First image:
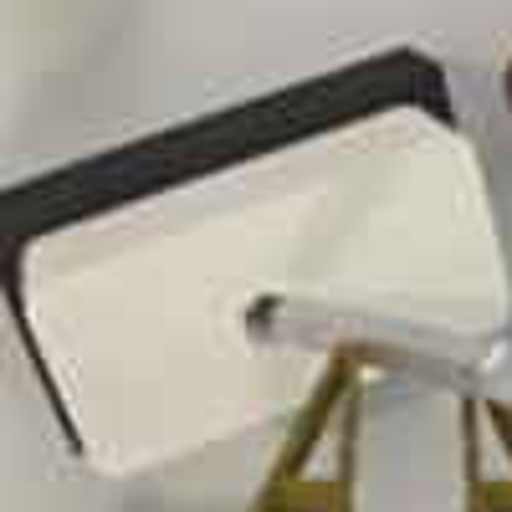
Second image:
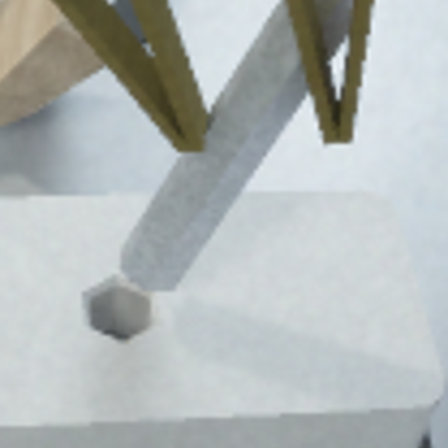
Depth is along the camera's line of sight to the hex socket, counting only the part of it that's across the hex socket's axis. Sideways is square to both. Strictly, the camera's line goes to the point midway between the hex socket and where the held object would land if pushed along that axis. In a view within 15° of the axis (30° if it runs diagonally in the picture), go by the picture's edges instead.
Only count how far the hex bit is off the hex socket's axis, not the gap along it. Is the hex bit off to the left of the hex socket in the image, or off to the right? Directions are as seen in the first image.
It's off to the right.
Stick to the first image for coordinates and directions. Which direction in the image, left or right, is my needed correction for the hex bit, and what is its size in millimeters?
Left, 3 mm
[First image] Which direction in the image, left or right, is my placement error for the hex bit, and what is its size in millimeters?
Right, 3 mm
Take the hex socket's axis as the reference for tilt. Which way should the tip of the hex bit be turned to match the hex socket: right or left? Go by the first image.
Right
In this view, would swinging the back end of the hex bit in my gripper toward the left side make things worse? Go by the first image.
No
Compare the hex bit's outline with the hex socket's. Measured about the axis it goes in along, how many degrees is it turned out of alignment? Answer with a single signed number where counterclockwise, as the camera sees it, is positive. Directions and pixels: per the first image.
-13.7 degrees
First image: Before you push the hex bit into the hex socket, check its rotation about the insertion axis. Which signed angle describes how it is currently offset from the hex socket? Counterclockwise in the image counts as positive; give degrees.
-13.7°
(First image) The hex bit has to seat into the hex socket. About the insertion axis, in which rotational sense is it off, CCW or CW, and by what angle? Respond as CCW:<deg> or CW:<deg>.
CW:13.7
